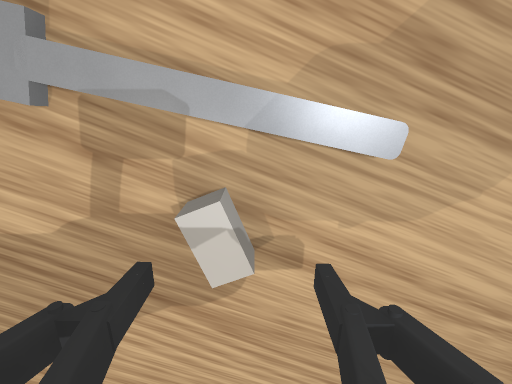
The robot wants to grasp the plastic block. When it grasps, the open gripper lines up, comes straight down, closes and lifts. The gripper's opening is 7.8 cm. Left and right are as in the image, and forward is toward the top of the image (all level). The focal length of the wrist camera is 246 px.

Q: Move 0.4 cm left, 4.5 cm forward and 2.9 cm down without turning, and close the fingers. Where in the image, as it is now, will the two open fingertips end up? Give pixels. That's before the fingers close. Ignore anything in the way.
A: [156, 169] and [301, 171]

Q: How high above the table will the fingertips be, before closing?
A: 0.9 cm

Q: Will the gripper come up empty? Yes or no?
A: Yes

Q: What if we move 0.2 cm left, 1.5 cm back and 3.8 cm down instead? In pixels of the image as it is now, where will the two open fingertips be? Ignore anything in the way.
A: [176, 258] and [296, 259]

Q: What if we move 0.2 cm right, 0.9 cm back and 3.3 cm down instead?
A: [179, 253] and [304, 255]

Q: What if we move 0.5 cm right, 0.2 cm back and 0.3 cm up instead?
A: [160, 282] and [325, 284]

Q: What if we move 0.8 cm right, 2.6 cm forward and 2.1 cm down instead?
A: [177, 207] and [323, 209]

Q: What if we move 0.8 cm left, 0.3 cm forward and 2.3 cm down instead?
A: [155, 243] and [292, 245]

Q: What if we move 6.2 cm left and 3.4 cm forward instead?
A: [3, 209] and [179, 211]
